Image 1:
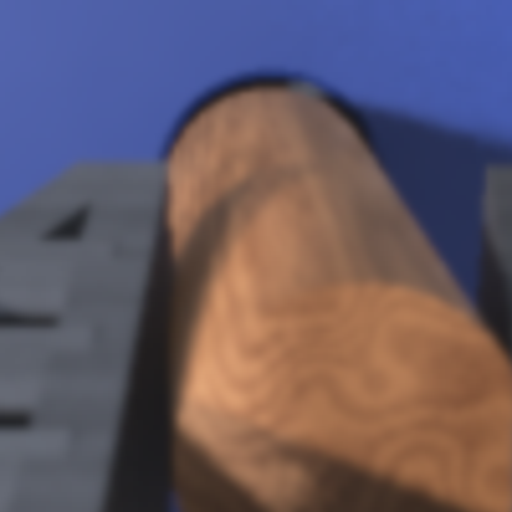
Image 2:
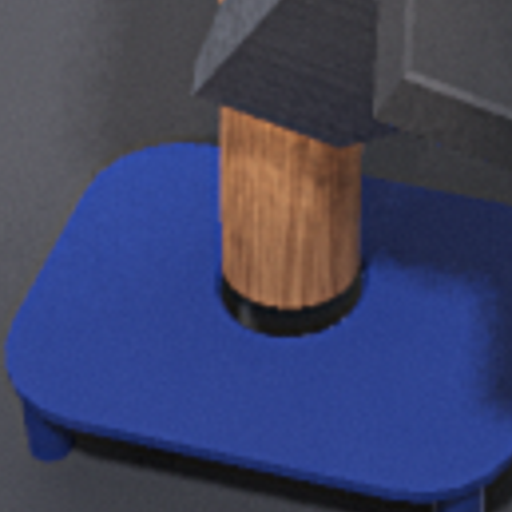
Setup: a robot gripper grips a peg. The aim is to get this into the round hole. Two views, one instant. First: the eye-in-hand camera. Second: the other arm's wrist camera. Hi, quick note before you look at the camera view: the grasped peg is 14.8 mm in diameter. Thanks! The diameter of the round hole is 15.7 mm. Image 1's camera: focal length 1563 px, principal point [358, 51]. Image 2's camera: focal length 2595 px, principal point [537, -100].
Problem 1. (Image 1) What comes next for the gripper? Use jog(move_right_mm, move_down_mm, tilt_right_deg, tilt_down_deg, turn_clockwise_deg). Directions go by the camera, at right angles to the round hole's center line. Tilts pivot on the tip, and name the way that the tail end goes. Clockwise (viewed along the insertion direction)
jog(0.1, 0.0, -4, -3, 0)
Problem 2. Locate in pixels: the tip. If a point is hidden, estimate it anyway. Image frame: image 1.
[269, 191]
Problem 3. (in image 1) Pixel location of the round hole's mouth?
[271, 183]
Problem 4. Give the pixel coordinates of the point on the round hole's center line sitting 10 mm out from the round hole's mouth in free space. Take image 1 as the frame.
[271, 209]
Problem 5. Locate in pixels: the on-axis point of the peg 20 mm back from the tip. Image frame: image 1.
[294, 268]
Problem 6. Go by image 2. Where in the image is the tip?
[290, 259]
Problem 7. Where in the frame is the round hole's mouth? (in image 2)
[291, 280]
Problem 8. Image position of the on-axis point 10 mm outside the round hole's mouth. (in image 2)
[287, 215]
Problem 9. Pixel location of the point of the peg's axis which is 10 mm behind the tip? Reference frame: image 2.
[291, 189]
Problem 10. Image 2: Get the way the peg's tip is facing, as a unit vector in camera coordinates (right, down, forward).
[-0.06, 0.82, 0.56]
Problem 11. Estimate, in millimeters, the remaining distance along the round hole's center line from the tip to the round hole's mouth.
3.3 mm
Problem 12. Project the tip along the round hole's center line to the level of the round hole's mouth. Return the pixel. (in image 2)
[291, 281]
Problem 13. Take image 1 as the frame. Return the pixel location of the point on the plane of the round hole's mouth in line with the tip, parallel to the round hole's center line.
[269, 183]
